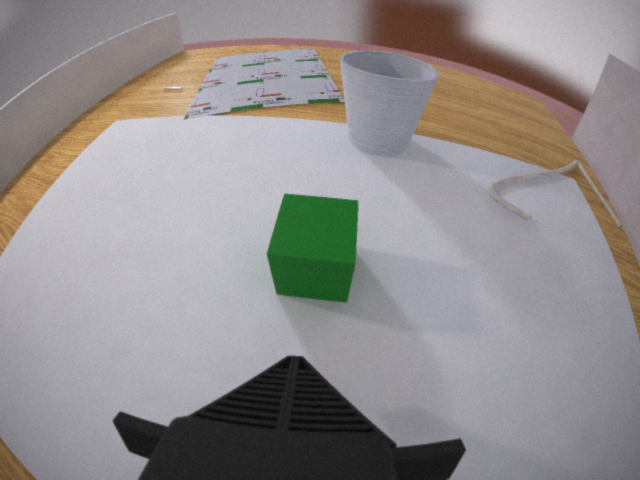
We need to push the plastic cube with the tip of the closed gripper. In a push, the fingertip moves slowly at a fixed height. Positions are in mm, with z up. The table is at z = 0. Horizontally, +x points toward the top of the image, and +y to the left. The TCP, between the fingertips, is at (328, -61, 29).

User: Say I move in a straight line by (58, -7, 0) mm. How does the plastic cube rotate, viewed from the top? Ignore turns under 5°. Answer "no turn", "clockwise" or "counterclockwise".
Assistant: no turn
